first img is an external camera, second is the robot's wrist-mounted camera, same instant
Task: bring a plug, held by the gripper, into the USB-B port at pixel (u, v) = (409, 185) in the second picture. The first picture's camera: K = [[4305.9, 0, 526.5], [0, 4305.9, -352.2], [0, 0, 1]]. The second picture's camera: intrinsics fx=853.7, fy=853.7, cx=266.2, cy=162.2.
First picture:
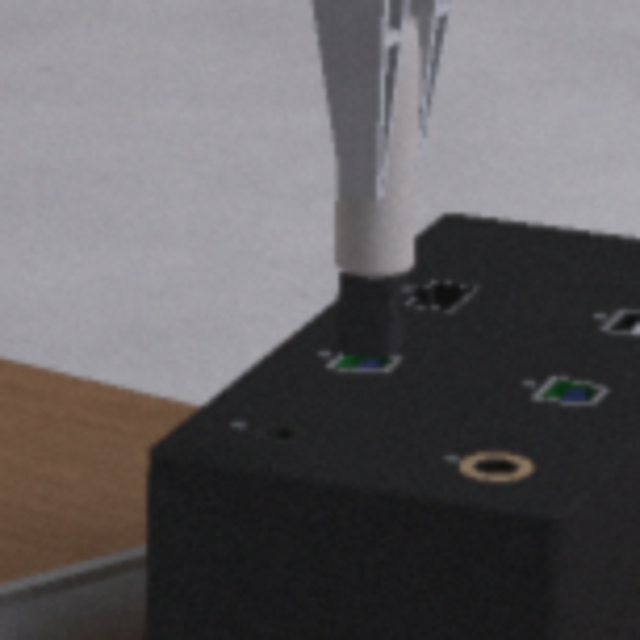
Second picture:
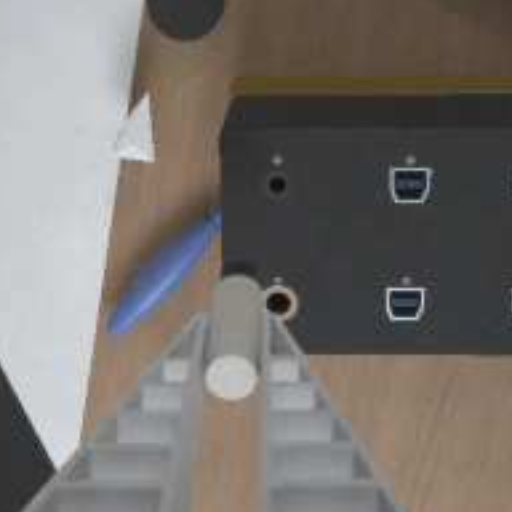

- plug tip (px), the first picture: (370, 349)
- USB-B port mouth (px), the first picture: (365, 361)
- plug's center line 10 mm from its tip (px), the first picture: (373, 280)
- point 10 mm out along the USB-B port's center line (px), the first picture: (367, 297)
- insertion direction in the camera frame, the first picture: [-0.03, 0.98, 0.17]
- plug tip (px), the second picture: (239, 274)
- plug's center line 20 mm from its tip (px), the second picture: (236, 312)
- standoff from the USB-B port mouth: 17.8 mm
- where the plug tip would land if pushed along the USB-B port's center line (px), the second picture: (244, 246)
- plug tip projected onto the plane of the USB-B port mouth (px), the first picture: (367, 471)
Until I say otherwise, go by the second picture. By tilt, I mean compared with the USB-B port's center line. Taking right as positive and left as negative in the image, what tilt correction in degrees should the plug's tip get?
2°
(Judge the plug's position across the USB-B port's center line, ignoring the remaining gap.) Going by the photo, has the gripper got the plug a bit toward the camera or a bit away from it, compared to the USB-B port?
A bit away from the camera, 12.2 mm.
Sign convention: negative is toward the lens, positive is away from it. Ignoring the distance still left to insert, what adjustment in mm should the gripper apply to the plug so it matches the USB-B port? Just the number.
-12.2
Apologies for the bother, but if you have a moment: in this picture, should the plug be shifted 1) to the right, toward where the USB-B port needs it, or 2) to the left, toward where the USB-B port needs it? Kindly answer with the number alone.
1
